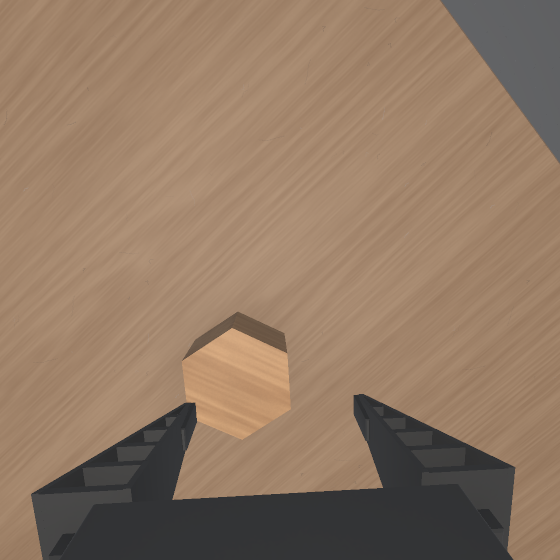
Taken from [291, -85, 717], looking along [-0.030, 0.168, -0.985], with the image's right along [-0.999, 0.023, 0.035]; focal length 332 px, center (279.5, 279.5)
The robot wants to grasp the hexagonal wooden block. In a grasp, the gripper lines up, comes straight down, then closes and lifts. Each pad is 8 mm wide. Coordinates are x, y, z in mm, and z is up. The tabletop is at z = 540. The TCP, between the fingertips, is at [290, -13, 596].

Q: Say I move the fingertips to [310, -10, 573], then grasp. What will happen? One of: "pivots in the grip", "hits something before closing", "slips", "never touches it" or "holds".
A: never touches it

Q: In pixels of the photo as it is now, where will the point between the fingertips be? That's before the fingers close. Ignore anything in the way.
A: [232, 390]

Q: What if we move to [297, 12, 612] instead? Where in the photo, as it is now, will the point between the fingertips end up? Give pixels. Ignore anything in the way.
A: [259, 498]

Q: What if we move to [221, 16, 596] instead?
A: [444, 466]
